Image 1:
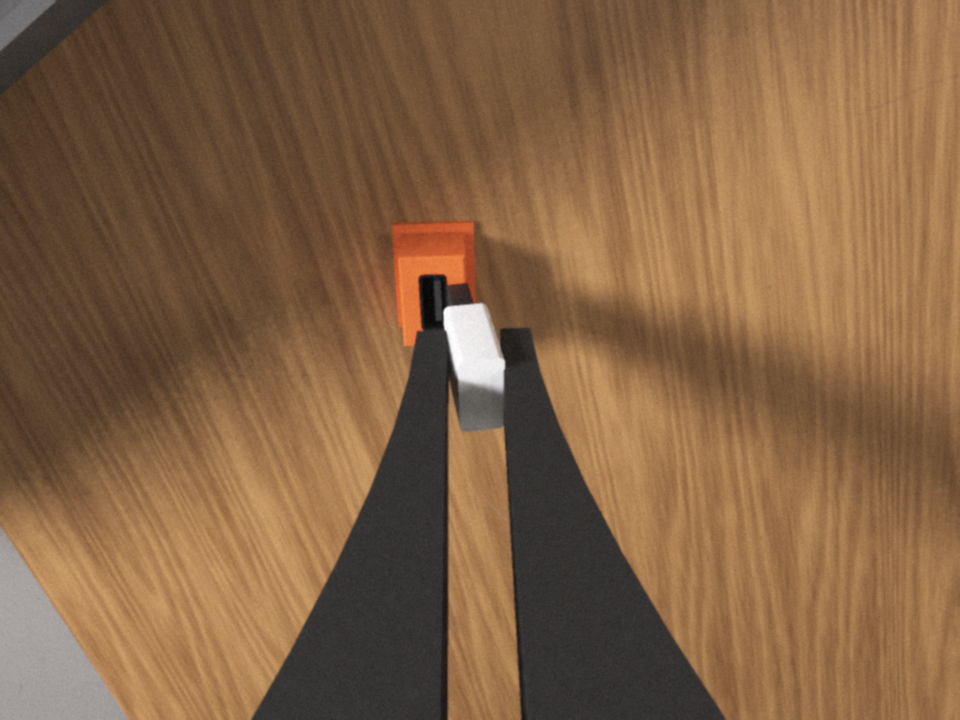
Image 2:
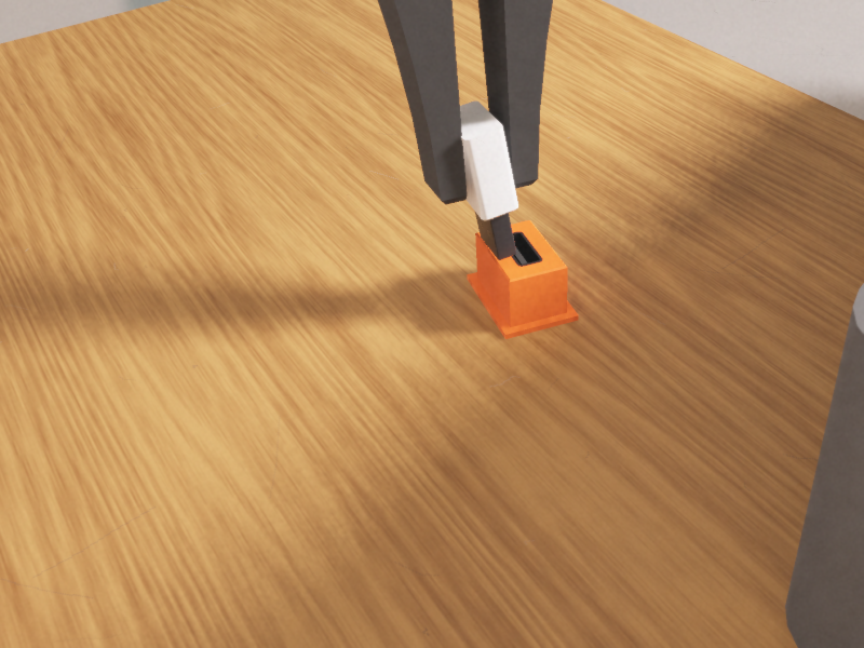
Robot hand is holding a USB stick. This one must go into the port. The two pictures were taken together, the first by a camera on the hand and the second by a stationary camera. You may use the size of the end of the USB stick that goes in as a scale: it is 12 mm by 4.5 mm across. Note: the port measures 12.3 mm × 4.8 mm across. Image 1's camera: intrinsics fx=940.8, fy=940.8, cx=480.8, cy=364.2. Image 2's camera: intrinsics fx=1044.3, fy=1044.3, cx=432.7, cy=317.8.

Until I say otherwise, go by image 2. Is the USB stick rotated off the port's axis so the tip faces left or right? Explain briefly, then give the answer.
Tip at (498, 245)
30 mm back along its center line: (473, 127)
If it were straight, that would be at (494, 126)
The difference has a component of 21.8 px left
At about 4.79 px/mm, that's 21.8 / 4.79 = 4.6 mm
Its back end leans asin(4.6 / 30) = 9° that way, so its tip points right
Answer: right
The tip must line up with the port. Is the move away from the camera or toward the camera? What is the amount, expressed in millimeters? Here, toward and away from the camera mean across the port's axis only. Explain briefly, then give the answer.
Image 2: tip at (498, 245), port at (520, 248)
Image 1: tip at (457, 307), port at (433, 302)
Let g be the gap along the axis, d the offset away from image 2's camera, and s the offset to the right in image 2
s ≈ -4.9 mm
In image 2 it looks 0.8 mm out along the axis: 0.83 g + 0.56 d + 0.01 s = 0.8
In image 1 it looks 0.7 mm out along the axis: 0.46 g + 0.85 d - 0.24 s = 0.7
Solving: g = 2.2 mm, d = -1.8 mm
Answer: away, 1.8 mm
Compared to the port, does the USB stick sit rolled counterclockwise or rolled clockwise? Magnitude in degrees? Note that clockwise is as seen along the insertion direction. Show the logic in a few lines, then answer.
Across its tip, its midline runs from (489, 249) to (507, 242)
Matched to the port, that would run from (489, 249) to (507, 242)
So it's rolled about 0°
Answer: 0°
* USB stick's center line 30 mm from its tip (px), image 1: (480, 390)
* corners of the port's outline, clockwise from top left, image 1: (421, 277), (443, 276), (446, 327), (424, 328)
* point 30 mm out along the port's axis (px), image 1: (430, 376)
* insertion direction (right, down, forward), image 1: [-0.02, -0.52, 0.86]
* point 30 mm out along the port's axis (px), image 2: (518, 130)
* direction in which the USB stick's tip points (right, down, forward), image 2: [0.21, 0.78, 0.58]
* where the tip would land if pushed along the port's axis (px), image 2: (498, 253)
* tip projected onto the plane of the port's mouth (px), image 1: (457, 303)
